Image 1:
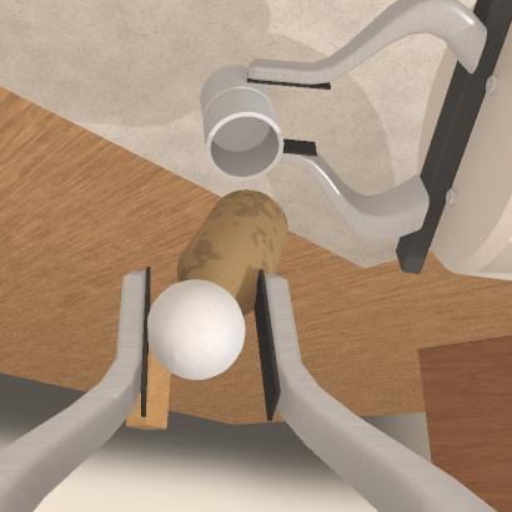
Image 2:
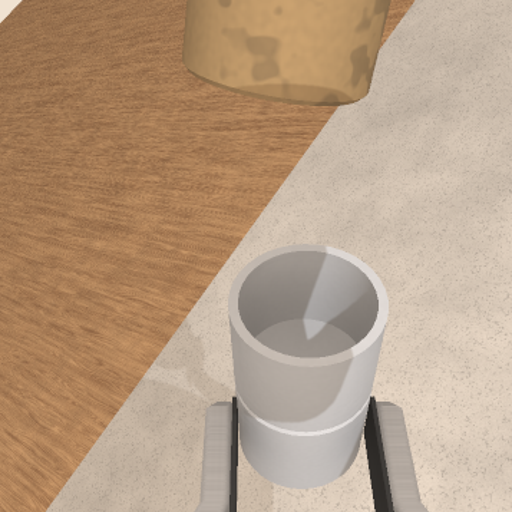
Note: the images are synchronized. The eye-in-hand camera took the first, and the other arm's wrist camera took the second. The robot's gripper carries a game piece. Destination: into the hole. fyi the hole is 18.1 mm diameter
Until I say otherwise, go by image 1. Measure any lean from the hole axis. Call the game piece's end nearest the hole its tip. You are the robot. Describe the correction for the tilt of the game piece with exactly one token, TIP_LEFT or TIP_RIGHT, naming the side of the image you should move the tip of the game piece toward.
TIP_LEFT
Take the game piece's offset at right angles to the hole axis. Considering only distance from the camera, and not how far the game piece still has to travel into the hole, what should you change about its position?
Move it closer to the camera
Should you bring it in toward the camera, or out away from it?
In toward the camera
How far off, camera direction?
3.5 mm too far from the camera.
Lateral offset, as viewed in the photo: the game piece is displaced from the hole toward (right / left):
Left
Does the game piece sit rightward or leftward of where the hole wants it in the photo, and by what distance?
Leftward, 2.8 mm
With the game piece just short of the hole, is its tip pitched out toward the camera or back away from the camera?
Back away from the camera
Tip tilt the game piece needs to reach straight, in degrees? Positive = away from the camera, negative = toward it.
-16°
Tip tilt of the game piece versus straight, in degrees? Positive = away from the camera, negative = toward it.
+16°
